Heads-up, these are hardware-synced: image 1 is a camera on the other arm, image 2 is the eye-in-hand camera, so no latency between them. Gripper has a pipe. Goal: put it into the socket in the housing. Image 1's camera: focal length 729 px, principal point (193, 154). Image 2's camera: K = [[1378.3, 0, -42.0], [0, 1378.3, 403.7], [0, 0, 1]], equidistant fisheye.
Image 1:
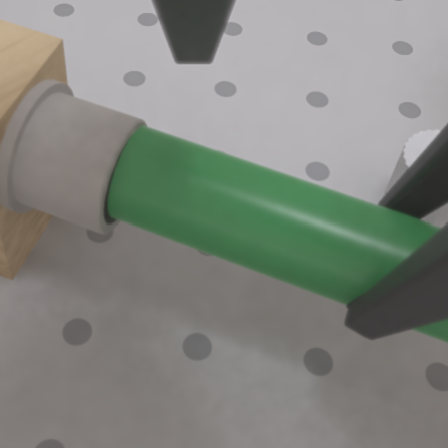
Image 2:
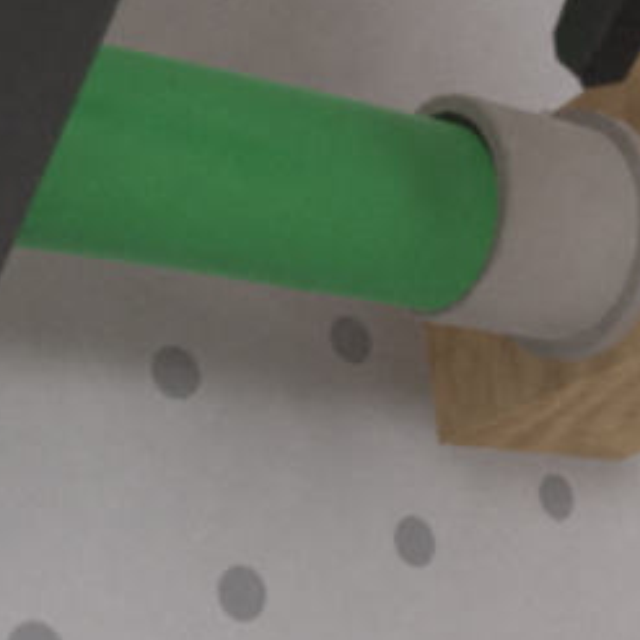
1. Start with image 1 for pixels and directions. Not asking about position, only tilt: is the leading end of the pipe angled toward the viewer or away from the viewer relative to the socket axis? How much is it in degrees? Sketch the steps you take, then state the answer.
If it were straight, the pipe would be seen about 75° from end-on
It's seen about 74° from end-on
Its tail end leans 75 - 74 = 1° toward the viewer, so its leading end points away from the viewer
Answer: Away, 1°

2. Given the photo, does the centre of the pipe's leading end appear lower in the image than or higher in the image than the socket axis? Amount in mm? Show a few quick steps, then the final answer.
Leading end at (129, 172), socket at (125, 177)
Gap along the axis ≈ 0.2 mm
Pushed straight in, it lands at (128, 171)
Its miss has a component of 6.5 px toward the top of the picture
Scale that way ≈ 4.93 px/mm
Offset = 6.5 / 4.93 = 1.3 mm
Answer: Higher, 1.3 mm

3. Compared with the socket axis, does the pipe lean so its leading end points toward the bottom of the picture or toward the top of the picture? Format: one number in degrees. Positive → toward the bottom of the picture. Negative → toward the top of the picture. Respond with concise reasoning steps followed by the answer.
Leading end at (129, 172)
50 mm back along its center line: (368, 257)
If it were straight, that would be at (368, 255)
The difference has a component of 1.7 px toward the bottom of the picture
At about 5.27 px/mm, that's 1.7 / 5.27 = 0.3 mm
Its tail end leans asin(0.3 / 50) = 0° that way
Answer: 0

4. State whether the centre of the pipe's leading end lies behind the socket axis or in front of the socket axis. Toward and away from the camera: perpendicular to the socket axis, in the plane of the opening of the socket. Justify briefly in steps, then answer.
Image 1: leading end at (129, 172), socket at (125, 177)
Image 2: leading end at (437, 216), socket at (435, 205)
Let g be the gap along the axis, d the offset away from image 1's camera, and s the offset downward in image 1
s ≈ -1.3 mm
In image 1 it looks 0.4 mm out along the axis: 0.96 g + 0.27 d = 0.4
In image 2 it looks 1.1 mm across the axis (down is positive): 0.91 d - 0.41 s = 1.1
Solving: g = 0.2 mm, d = 0.6 mm
Answer: Behind
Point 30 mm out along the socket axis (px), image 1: (265, 226)
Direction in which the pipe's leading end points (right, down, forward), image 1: [-0.93, -0.32, 0.20]
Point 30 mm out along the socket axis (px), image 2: (186, 157)
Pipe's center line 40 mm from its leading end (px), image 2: (90, 149)
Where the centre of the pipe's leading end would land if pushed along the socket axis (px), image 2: (438, 217)

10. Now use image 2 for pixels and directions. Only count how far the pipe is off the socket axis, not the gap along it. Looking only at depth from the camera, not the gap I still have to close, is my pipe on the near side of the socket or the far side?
It's on the near side.

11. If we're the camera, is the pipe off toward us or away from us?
toward us

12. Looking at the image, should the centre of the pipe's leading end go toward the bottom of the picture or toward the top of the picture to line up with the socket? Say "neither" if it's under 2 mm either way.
neither
